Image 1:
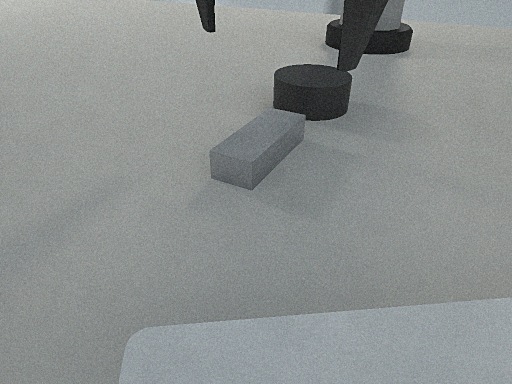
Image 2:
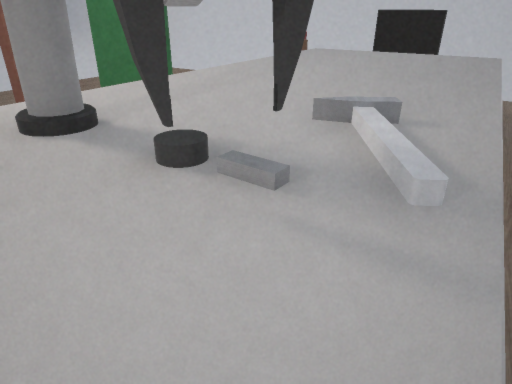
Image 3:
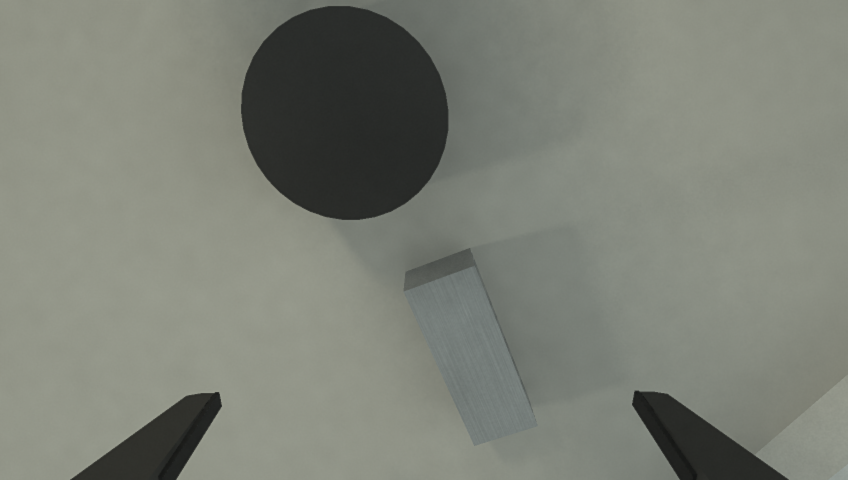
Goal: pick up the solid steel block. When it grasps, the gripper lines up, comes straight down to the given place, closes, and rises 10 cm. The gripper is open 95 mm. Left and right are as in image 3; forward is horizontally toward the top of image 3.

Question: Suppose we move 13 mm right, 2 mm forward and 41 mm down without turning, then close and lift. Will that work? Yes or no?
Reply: Yes

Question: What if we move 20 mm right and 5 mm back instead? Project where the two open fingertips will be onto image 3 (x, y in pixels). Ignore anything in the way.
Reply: (308, 414) and (714, 413)

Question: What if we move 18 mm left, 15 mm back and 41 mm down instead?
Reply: (225, 353) and (515, 352)

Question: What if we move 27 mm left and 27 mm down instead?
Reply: (168, 336) and (498, 335)
